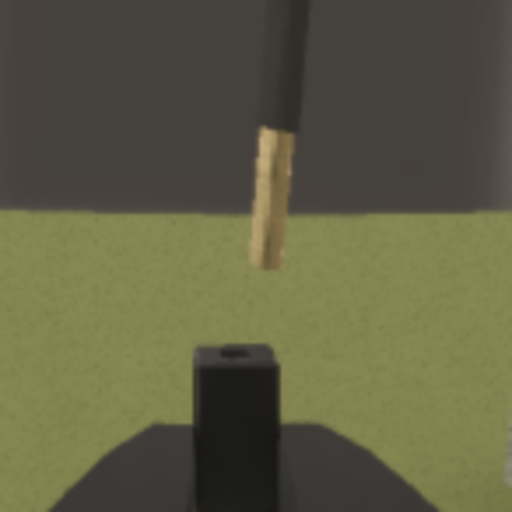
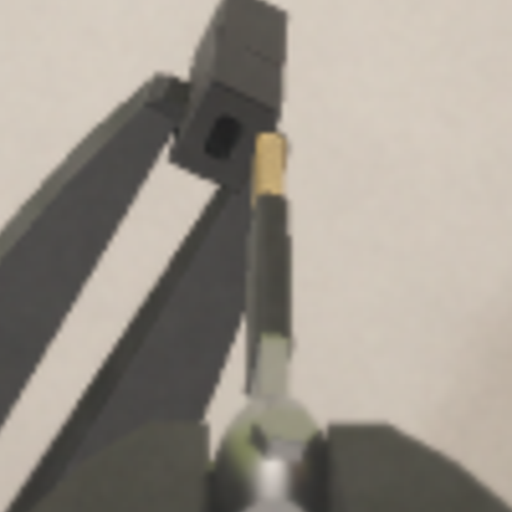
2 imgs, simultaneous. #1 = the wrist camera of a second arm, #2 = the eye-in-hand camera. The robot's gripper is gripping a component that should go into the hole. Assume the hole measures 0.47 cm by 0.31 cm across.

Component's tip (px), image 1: (265,265)
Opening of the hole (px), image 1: (234,353)
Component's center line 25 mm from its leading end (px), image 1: (285,28)
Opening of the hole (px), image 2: (224,138)
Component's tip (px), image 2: (268,151)
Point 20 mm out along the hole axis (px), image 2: (212,210)
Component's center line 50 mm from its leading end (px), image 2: (268,469)
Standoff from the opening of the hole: 9 mm
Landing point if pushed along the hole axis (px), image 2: (270,123)
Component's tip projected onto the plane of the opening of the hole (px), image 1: (265,345)
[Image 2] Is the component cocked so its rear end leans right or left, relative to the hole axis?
Right
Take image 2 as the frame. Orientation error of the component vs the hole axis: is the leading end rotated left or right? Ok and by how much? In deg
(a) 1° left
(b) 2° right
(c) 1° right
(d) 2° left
d
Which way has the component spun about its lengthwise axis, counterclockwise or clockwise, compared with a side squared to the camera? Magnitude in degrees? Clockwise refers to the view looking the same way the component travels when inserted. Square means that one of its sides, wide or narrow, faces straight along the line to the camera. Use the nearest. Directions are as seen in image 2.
Can't tell exactly from this view: somewhere between 17° clockwise and 14° counterclockwise. I'd look again from closer, or from another side.
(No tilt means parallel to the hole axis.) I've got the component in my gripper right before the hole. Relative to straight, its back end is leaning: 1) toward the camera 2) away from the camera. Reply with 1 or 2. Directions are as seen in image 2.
2
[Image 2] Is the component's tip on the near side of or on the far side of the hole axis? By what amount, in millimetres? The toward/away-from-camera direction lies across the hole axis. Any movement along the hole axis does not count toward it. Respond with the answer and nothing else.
Near side, 2 mm
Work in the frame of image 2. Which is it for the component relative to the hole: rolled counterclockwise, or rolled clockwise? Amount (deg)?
Can't tell exactly from this view: probably between 2° counterclockwise and 33° counterclockwise. A closer look or another angle would help.
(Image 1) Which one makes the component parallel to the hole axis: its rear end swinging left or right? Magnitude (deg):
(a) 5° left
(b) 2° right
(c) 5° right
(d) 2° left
a
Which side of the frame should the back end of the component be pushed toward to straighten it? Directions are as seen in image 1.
Left
